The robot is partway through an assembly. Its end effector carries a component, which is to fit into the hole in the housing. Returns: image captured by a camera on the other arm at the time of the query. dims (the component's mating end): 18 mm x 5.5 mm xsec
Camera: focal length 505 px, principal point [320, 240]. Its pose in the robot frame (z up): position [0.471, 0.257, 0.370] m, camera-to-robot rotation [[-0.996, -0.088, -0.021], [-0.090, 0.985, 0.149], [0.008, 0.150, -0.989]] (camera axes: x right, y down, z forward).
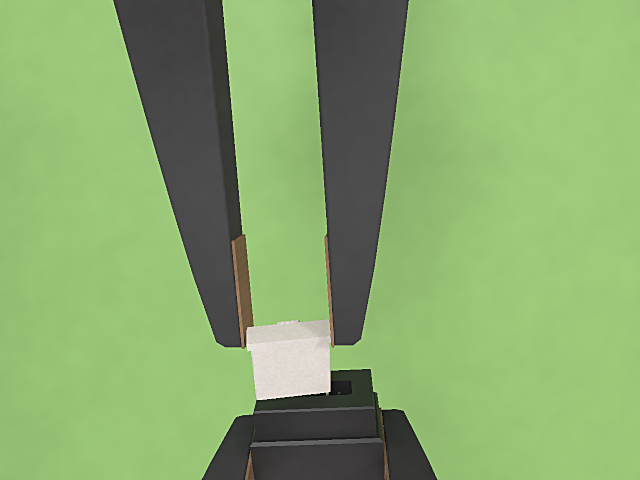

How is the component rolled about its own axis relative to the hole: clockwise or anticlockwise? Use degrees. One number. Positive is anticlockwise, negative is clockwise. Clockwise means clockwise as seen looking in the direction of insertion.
+9

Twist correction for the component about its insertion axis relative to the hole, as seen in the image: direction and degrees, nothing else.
clockwise 9°

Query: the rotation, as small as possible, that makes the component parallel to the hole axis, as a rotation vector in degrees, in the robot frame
[10, 2, 3]
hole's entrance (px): [315, 388]

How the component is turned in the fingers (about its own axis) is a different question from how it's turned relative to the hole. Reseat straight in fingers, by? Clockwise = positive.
+13°

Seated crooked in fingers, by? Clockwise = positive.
-13°
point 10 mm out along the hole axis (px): [312, 354]
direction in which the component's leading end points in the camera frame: [0.02, 0.87, 0.48]

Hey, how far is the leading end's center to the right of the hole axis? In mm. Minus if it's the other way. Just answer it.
-5

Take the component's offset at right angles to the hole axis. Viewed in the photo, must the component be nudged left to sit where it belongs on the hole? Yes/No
No

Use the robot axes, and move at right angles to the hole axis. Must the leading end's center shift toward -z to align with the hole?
yes
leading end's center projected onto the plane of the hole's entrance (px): [294, 398]
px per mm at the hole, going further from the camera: 2.3

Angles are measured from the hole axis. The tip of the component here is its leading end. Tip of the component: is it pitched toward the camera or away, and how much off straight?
Away, 11°

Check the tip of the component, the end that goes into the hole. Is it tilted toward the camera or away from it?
Away from it

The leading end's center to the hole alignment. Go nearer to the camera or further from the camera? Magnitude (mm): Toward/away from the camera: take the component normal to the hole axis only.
3 mm further

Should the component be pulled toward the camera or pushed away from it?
pushed
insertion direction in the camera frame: [0.07, 0.95, 0.31]
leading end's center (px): [293, 388]

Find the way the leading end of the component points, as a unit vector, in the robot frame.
[-0.11, 0.93, -0.35]

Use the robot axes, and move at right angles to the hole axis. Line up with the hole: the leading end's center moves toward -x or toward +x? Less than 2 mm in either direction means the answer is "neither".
-x
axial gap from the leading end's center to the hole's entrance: 3 mm

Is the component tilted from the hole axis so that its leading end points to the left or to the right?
left
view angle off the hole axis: 55°
